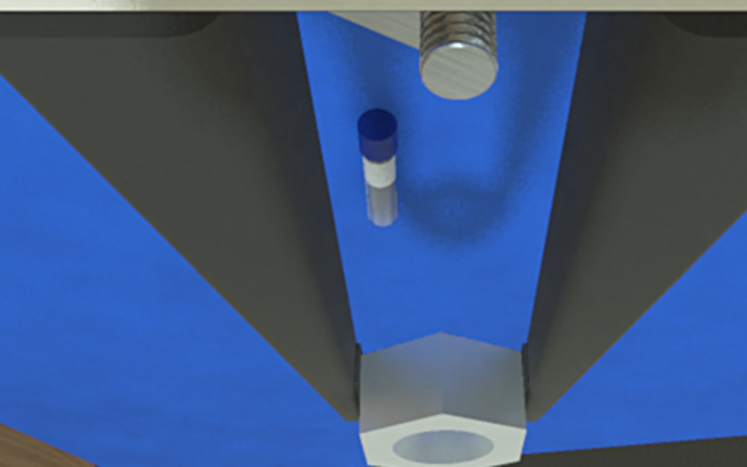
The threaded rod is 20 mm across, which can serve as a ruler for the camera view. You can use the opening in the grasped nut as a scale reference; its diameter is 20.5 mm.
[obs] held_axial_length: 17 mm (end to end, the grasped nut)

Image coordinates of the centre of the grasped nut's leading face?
(441,371)
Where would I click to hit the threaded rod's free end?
(458,74)
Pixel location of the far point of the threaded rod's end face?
(458,99)
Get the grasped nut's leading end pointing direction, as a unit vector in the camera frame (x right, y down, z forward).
[-0.02, -0.92, 0.39]
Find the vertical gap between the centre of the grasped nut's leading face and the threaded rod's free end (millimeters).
81.8 mm
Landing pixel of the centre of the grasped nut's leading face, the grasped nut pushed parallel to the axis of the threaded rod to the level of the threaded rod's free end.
(441,64)
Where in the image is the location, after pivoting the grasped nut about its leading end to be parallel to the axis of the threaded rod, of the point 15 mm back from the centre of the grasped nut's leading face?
(441,439)
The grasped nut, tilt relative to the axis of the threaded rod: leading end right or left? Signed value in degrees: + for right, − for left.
-1
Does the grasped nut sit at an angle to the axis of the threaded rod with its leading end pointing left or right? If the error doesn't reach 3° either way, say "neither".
neither
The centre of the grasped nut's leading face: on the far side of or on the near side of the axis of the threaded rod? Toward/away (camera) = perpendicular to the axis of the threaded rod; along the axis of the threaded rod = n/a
Near side
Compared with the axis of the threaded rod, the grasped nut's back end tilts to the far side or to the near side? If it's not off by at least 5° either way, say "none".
none
